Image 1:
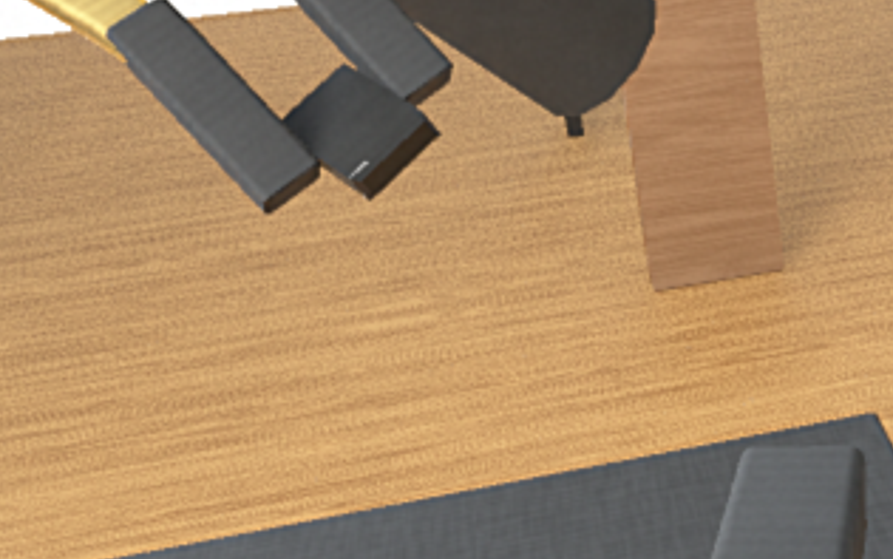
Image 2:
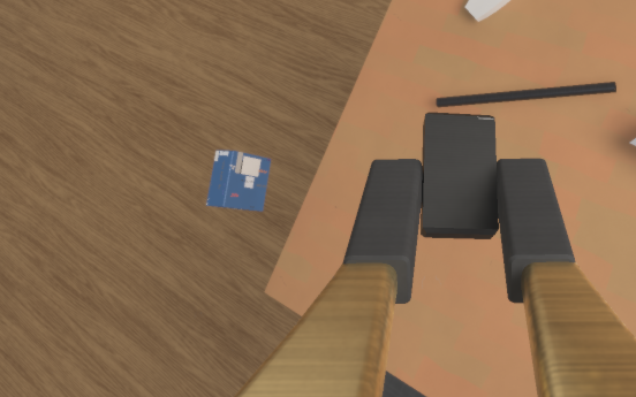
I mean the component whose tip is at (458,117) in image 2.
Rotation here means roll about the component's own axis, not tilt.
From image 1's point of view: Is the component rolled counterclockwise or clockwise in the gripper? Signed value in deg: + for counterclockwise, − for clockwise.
8
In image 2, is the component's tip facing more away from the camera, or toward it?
Away
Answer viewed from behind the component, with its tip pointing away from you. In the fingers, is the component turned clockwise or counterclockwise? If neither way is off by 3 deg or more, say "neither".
Clockwise
